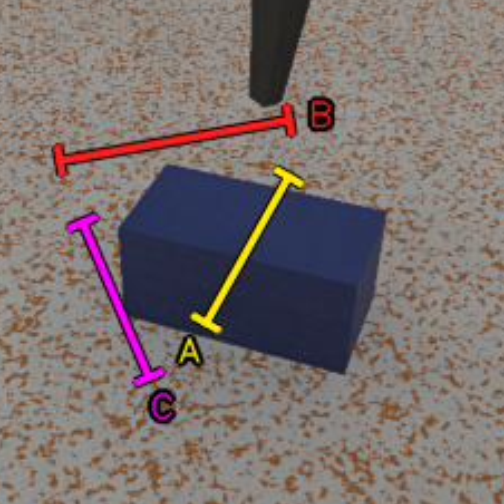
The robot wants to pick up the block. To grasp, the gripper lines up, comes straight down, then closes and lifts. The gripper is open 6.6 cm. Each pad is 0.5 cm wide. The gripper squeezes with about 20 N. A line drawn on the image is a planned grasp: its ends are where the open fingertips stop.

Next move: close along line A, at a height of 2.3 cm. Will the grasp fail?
No.
